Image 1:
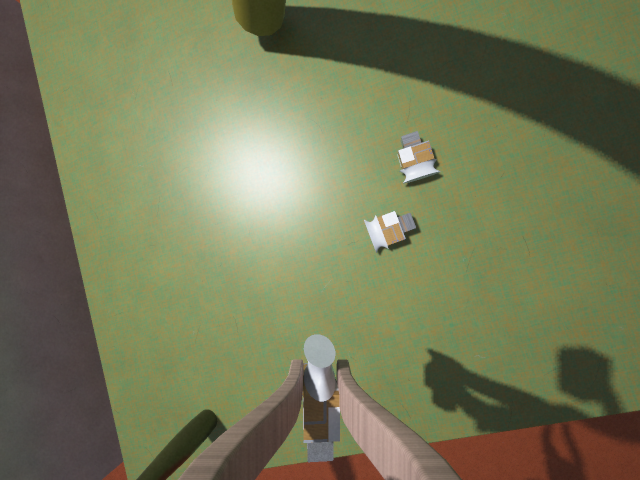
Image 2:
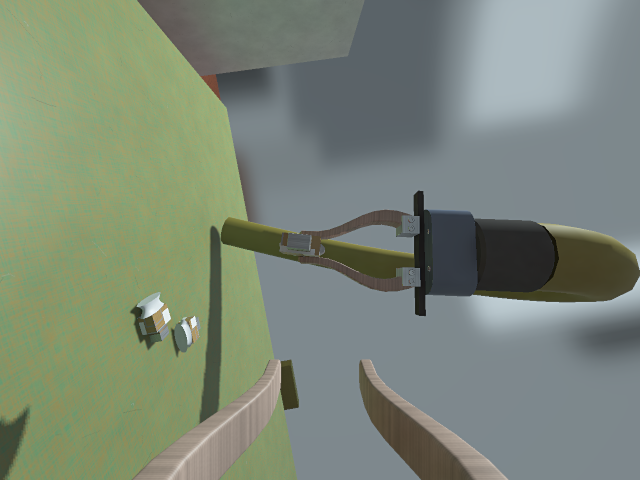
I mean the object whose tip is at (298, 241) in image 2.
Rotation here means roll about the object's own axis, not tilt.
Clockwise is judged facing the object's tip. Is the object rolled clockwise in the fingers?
Yes
